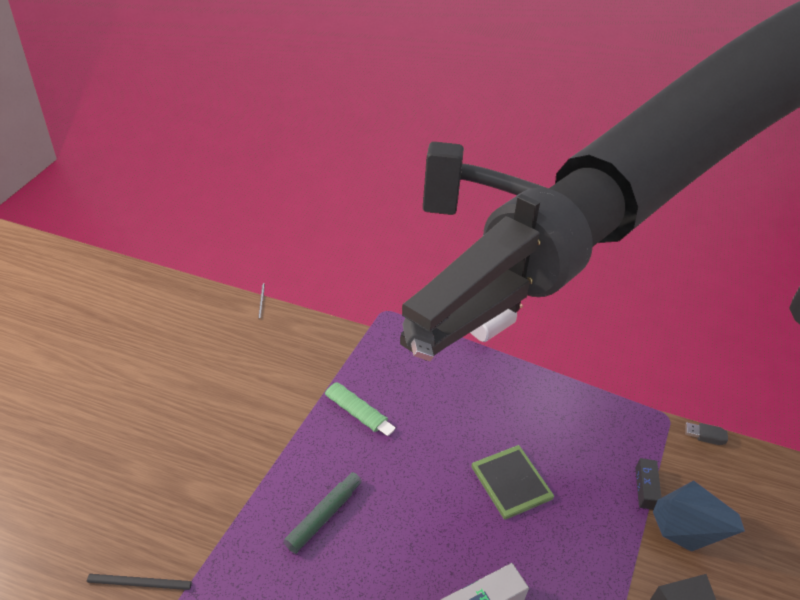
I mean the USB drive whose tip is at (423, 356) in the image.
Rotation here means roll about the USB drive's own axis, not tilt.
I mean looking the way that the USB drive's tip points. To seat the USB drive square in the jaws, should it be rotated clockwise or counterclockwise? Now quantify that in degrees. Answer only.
Clockwise, 26°
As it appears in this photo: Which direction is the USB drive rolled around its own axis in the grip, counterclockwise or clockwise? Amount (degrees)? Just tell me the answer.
Clockwise, 26°
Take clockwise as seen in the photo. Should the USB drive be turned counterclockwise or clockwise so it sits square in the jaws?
Counterclockwise
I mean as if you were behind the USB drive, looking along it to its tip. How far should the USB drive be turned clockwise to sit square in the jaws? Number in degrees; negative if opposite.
26
